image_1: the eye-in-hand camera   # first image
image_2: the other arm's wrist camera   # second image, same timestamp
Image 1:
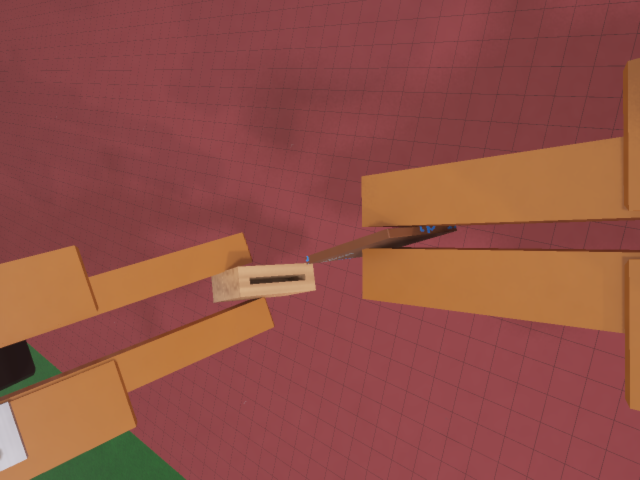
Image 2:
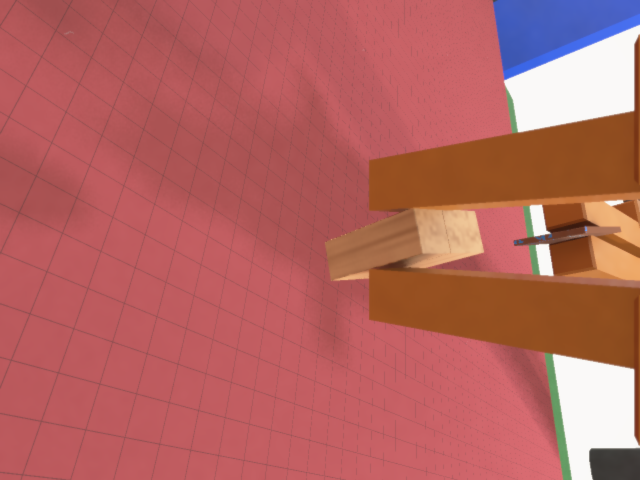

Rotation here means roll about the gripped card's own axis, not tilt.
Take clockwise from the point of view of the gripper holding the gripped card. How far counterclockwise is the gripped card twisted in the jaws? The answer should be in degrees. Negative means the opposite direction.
4

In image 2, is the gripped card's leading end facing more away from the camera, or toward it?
Toward

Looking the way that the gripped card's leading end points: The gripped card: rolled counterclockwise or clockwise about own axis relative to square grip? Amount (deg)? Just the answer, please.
Counterclockwise, 4°

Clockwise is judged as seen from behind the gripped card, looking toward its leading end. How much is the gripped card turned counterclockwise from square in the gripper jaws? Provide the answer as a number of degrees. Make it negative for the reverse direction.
4

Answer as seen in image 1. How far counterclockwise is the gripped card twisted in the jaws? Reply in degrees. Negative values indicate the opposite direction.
4
